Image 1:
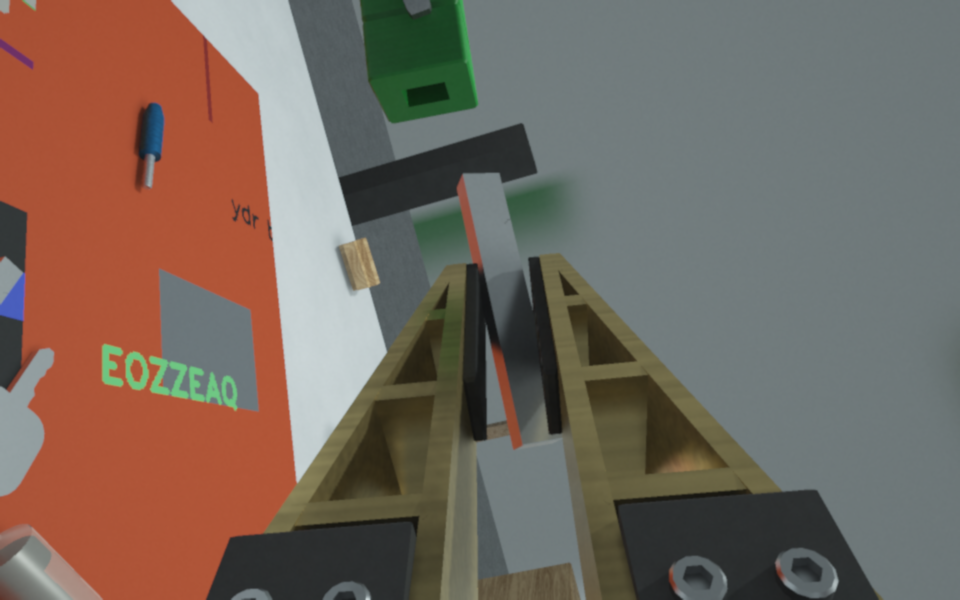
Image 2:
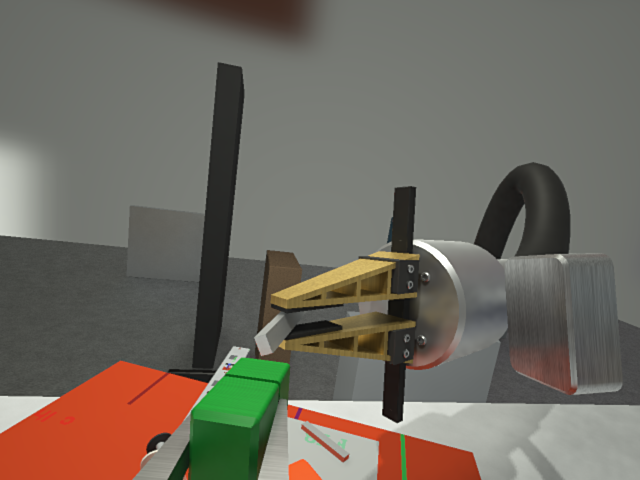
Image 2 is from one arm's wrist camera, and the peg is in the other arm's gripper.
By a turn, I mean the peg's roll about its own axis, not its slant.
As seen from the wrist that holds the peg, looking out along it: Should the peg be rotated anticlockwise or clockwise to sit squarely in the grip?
Anticlockwise

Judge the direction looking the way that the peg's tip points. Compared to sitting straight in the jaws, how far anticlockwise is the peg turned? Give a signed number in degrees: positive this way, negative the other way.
-21.4

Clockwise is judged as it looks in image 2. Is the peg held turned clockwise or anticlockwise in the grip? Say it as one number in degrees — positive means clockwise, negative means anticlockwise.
-21.4
